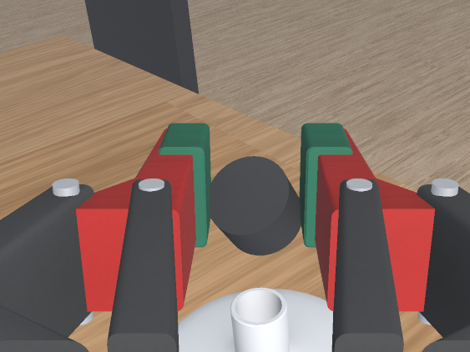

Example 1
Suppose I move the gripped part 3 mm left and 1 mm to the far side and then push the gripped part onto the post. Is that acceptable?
Not yet. Swing the gripped part's back end 15° right and 31° to the far side, pivoting on its leading end. Then make that move, and push it straight on.
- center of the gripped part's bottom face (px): (264, 217)
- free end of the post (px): (258, 305)
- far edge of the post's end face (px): (257, 286)
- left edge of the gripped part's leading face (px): (226, 225)
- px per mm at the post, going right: 3.7
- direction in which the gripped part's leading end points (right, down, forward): [0.30, 0.46, 0.84]
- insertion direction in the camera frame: [0.07, 0.87, 0.49]
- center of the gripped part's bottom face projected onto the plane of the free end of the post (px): (271, 306)
